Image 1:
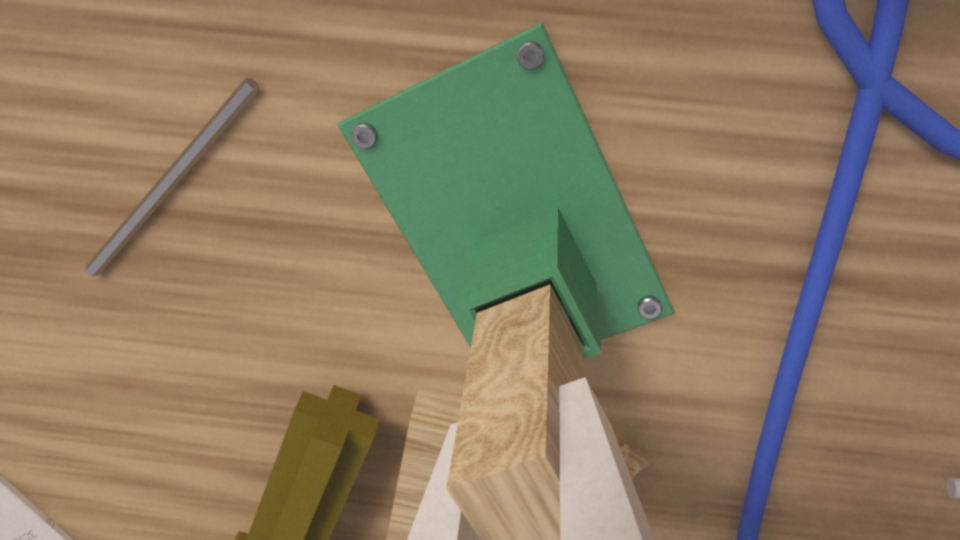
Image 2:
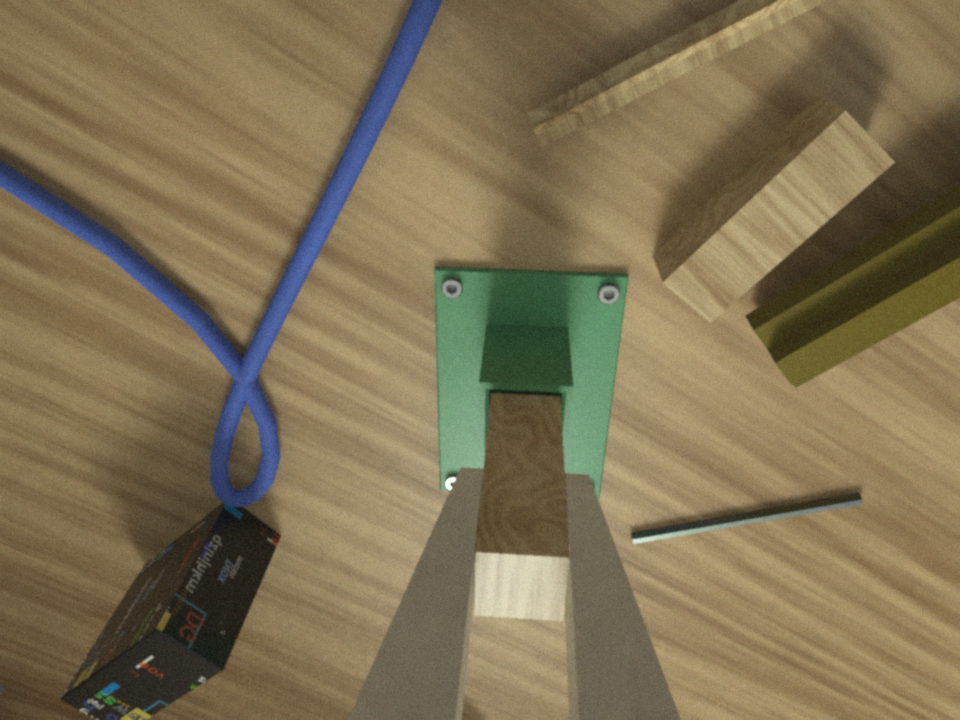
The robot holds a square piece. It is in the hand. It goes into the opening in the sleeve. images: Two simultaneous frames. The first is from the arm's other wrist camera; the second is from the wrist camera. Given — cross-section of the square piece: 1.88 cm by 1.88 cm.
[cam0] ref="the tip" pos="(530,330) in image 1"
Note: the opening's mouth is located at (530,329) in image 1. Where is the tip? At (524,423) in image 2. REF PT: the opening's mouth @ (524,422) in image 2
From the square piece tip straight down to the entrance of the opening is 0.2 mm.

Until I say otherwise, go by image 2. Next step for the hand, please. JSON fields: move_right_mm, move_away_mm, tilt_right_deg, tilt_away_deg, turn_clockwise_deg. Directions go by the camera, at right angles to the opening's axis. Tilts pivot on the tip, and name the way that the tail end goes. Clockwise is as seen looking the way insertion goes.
{"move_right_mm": 0.0, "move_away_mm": 0.1, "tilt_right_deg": 0, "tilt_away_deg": 0, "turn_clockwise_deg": 0}
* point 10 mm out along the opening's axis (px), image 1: (528,353)
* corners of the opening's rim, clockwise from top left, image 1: (474,311), (551,281), (585,347), (511,374)
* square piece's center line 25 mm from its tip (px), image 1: (526,395)
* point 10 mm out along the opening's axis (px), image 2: (523,445)
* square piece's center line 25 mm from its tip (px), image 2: (522,482)
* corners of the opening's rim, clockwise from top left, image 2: (489,391), (562,394), (557,452), (487,449)
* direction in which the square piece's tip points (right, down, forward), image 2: [0.07, -0.51, 0.86]
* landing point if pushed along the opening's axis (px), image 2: (524,422)
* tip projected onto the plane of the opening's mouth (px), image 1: (530,330)
